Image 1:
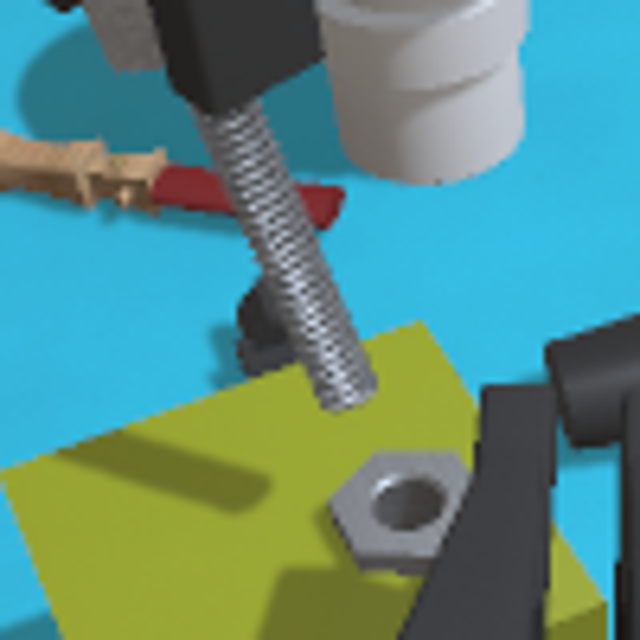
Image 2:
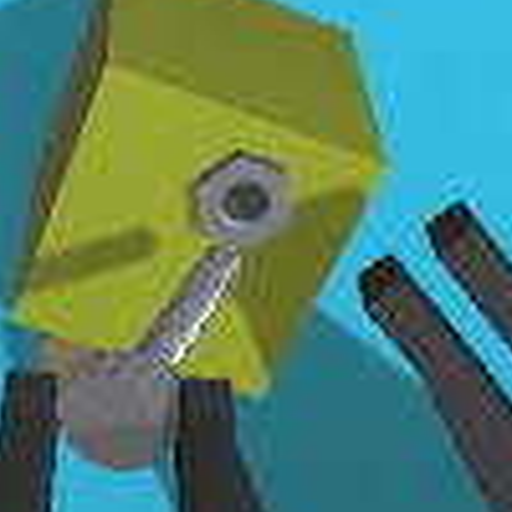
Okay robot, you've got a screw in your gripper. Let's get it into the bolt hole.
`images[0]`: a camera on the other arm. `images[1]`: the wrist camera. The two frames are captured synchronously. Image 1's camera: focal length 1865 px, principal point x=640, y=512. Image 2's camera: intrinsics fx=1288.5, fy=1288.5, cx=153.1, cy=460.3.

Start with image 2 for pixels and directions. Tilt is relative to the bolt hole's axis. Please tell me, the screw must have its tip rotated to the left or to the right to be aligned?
To the left.
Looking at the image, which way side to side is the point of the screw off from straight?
Right
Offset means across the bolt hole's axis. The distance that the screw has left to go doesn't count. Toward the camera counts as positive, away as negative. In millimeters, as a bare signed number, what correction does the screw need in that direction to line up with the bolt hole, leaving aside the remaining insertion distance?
1.2
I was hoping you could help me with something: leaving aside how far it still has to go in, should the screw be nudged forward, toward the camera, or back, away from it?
forward
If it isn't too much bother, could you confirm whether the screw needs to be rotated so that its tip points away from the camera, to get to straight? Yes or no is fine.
No
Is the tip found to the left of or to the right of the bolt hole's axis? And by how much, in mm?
Left, 3.8 mm
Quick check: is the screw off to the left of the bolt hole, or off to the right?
It's off to the left.
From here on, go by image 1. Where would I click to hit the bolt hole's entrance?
x=407, y=501
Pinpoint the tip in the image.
x=349, y=395
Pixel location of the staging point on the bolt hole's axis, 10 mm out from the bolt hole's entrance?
x=394, y=429
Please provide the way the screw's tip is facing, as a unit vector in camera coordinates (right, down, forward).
[0.28, 0.81, 0.52]
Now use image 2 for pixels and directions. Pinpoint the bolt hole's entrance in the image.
x=245, y=205
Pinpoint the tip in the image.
x=223, y=261
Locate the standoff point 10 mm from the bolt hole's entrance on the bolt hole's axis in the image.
x=248, y=239
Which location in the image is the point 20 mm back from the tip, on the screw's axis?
x=173, y=333
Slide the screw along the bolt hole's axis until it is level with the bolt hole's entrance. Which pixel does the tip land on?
x=220, y=215
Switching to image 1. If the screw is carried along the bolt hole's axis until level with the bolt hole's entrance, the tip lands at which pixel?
x=369, y=492
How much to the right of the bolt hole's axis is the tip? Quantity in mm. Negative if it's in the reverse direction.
-3.5
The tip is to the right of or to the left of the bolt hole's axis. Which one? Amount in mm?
Left, 3.5 mm
